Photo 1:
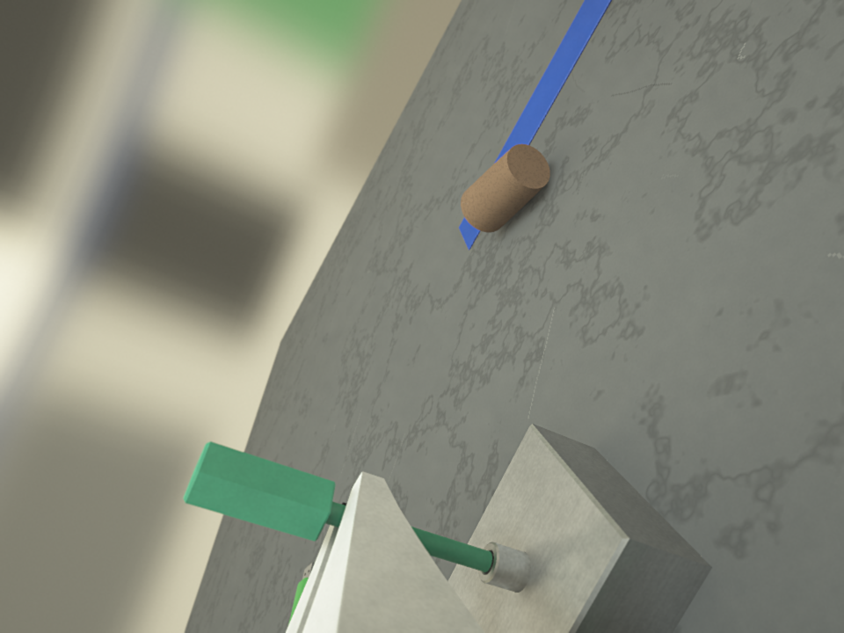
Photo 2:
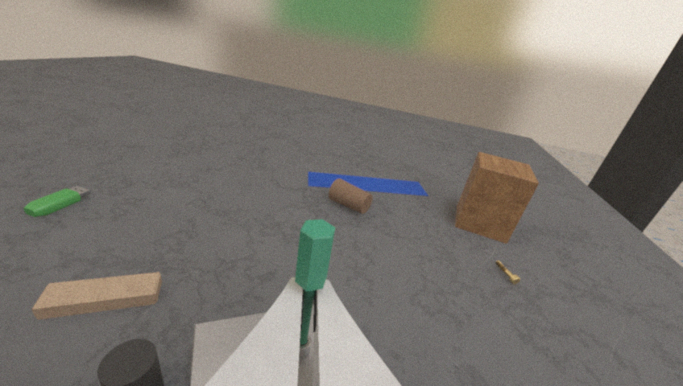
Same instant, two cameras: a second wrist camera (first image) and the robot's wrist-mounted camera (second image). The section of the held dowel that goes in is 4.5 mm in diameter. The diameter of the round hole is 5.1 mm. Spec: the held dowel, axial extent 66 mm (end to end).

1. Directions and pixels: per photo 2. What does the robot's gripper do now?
It's lined up and straight, so slide it straight in.
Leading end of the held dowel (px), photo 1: [486, 561]
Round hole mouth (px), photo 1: [487, 561]
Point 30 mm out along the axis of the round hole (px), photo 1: [364, 523]
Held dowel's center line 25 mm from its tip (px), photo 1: [385, 529]
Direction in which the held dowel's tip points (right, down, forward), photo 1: [0.89, 0.38, 0.27]
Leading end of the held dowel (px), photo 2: [302, 340]
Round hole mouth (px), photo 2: [302, 340]
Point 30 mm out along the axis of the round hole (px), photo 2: [308, 295]
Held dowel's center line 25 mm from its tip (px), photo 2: [307, 303]
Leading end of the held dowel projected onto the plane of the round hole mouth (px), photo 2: [302, 340]
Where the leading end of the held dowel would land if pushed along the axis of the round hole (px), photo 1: [487, 561]
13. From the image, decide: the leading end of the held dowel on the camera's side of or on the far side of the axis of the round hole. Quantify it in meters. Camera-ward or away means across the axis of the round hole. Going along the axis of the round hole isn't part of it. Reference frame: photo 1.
0.000 m
